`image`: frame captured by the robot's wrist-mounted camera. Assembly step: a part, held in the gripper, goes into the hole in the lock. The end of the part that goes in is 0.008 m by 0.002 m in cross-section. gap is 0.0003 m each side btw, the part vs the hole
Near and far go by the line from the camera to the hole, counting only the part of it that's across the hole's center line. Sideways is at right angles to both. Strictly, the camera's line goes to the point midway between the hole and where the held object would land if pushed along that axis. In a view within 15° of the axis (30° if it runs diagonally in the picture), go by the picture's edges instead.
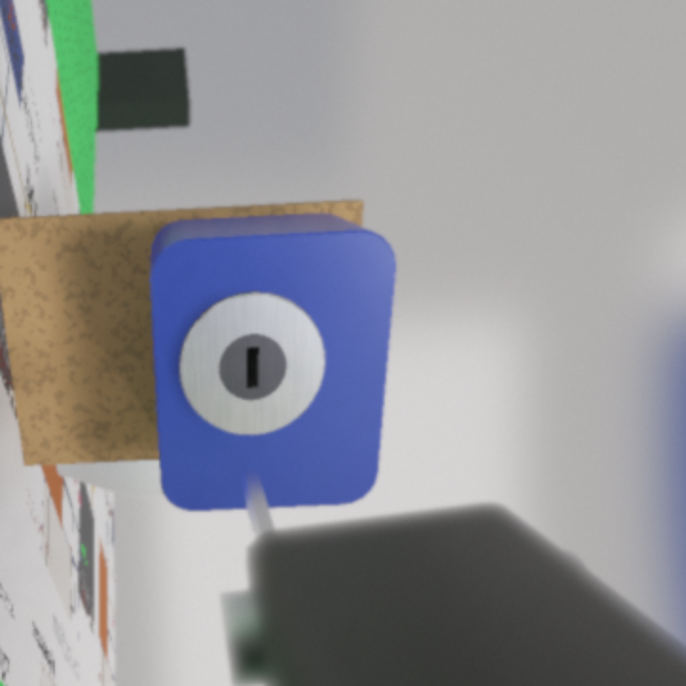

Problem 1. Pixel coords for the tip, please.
[250, 486]
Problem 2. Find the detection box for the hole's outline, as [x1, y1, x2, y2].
[246, 346, 259, 388]
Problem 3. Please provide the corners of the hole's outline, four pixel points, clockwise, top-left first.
[246, 347], [259, 346], [258, 387], [246, 388]
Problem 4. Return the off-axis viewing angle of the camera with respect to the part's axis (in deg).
26°
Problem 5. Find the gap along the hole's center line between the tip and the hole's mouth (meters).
0.0435 m
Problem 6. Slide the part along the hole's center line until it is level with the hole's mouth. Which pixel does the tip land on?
[227, 401]
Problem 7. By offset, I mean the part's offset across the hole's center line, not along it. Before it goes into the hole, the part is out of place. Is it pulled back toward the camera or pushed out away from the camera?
Pushed out
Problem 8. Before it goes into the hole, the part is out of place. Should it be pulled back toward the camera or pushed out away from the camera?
Pulled back
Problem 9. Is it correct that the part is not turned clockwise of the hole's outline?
Yes
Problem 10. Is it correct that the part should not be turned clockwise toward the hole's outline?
No
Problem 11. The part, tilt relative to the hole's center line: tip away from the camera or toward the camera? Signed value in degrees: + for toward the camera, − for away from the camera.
0
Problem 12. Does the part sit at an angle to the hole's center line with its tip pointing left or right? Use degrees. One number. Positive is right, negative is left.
0
